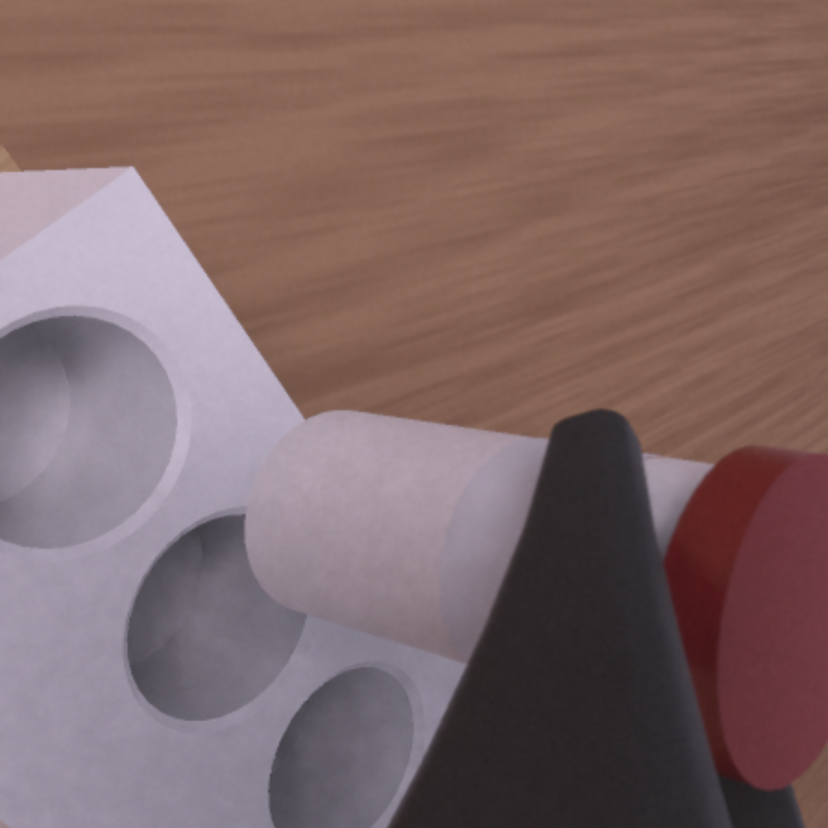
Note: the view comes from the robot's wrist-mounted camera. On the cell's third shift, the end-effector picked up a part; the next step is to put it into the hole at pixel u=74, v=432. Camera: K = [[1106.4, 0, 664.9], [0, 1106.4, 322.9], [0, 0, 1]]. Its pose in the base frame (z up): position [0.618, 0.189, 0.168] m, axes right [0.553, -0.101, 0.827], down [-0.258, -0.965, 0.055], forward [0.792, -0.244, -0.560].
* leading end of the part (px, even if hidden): (326, 509)
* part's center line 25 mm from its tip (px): (515, 552)
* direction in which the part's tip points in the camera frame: [-0.83, -0.06, 0.56]
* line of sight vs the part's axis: 40.6°
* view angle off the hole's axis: 29.0°
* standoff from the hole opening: 21.8 mm
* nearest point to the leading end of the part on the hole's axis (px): (204, 460)
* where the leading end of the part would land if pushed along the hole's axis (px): (197, 479)
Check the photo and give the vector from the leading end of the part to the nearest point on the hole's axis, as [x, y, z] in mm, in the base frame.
[-11.6, 9.6, 0.0]
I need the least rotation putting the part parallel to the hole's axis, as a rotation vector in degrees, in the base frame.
[0, 0, 0]
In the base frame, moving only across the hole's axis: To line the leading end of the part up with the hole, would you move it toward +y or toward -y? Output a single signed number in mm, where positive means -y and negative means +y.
-9.6
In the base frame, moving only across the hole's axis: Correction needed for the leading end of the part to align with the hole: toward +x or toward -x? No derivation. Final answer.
-x
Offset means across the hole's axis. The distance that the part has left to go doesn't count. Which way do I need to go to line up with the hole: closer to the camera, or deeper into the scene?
Closer to the camera.
